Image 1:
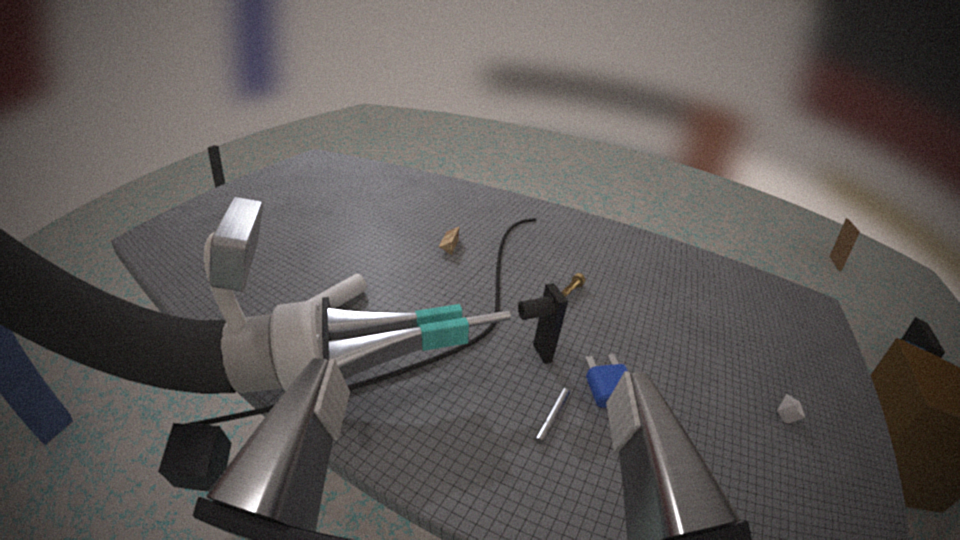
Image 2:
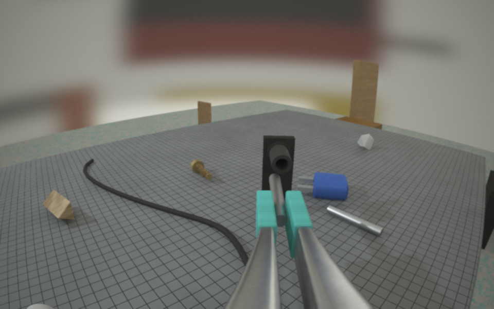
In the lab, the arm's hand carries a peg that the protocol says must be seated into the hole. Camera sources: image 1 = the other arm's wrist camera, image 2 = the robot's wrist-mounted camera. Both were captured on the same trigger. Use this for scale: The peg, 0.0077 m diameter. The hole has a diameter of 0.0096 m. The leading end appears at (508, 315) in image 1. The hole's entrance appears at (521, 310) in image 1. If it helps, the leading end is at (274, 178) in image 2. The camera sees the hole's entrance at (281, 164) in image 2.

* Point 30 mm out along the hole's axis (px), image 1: (485, 317)
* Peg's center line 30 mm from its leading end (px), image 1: (473, 321)
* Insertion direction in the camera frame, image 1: [0.94, -0.13, 0.30]
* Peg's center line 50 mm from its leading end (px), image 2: (280, 216)
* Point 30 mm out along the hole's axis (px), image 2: (286, 182)
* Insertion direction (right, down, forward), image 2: [0.02, -0.33, 0.94]
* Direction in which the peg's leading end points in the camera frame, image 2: [0.03, -0.33, 0.94]
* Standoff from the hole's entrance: 7.6 mm
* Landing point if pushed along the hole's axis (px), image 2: (273, 174)
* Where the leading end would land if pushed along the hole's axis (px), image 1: (517, 313)

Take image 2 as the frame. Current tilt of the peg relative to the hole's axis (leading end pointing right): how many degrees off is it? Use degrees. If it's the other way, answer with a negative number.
1

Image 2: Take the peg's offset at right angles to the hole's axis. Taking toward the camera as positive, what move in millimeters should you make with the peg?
5.8 mm

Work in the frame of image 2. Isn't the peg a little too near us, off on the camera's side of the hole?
No

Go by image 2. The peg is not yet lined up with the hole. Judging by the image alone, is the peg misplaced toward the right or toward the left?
Toward the left

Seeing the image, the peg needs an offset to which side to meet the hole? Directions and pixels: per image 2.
The right

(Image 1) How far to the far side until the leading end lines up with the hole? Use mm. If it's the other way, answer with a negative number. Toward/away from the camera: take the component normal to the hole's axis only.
-9.1

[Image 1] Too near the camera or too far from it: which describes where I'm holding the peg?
Too far from it.

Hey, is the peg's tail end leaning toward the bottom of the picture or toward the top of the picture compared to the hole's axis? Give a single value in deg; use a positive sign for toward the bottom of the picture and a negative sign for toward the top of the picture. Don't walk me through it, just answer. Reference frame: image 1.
0
